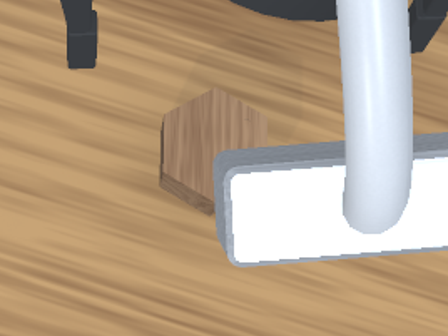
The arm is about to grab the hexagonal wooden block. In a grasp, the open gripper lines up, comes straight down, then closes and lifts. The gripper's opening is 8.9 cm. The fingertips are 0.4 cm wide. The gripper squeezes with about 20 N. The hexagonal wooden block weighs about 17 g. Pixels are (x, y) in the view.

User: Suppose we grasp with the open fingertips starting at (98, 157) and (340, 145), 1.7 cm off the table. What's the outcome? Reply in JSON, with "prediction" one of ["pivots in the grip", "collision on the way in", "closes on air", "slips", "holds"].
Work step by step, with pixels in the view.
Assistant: Way in: clear.
The fingers overlap it by 0.5 cm from their tips.
Width at the pads: 3.7 cm
Once gripped, the pads press on it head-on.
Weight: about 17 g
Center of mass: (212, 152), 0.1 cm horizontally from the middle of where it's gripped
The pads can hold that.
Answer: {"prediction": "holds"}
